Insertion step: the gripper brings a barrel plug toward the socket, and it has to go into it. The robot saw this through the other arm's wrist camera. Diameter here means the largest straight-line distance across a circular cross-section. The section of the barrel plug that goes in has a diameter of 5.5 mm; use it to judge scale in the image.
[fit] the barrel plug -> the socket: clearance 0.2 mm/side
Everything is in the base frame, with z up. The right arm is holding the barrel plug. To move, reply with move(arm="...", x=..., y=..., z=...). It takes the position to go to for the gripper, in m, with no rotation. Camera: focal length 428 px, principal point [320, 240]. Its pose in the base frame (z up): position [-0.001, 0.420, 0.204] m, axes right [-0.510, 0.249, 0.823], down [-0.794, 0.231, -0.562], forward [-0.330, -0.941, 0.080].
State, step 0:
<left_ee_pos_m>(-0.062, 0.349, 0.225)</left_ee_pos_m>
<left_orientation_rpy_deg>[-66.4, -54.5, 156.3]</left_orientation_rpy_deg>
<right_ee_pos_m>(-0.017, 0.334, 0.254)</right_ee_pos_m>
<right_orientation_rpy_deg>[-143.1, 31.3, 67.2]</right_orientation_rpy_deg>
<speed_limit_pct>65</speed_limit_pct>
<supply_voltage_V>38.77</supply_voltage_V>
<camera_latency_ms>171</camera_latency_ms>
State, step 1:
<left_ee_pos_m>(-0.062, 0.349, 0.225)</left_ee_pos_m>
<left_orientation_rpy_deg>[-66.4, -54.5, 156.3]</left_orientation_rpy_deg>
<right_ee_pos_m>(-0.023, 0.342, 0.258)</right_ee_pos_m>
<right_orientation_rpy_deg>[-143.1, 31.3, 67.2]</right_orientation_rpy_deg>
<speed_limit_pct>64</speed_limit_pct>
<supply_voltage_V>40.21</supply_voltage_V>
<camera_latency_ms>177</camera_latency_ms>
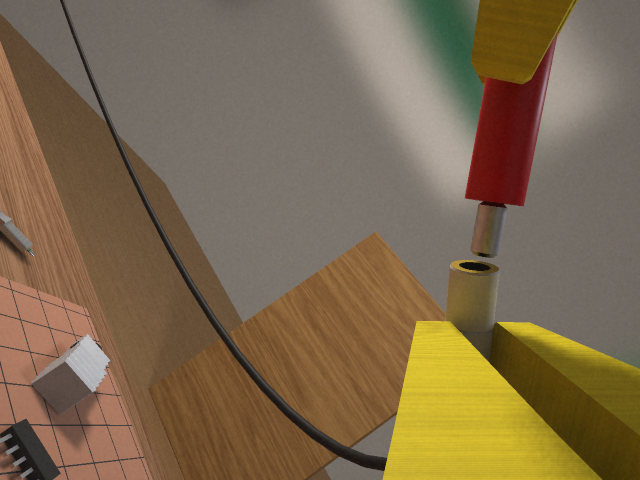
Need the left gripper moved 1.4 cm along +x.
move(arm="left", x=-0.048, y=0.349, z=0.225)
